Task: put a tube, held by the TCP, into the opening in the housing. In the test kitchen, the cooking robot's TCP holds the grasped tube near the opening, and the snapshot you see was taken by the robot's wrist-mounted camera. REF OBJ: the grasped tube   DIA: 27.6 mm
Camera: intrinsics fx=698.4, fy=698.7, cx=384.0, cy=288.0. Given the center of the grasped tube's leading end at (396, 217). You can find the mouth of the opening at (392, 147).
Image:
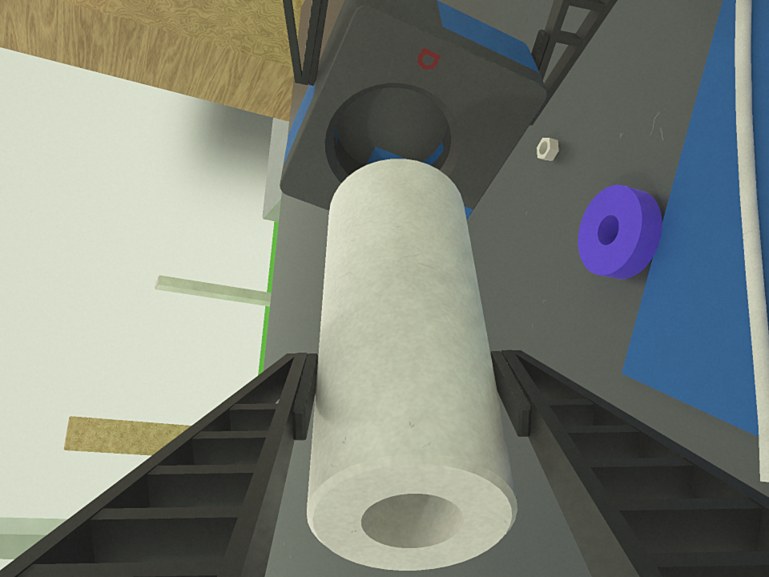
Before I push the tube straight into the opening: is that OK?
Yes. It's lined up and straight, so push it straight in.
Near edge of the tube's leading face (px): (393, 159)
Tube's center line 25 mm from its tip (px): (401, 300)
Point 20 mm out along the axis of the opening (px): (395, 194)
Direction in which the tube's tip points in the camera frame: [-0.02, -0.66, 0.75]
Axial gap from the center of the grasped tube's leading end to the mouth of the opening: 29 mm
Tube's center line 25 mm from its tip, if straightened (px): (401, 300)
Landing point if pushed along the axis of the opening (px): (392, 146)
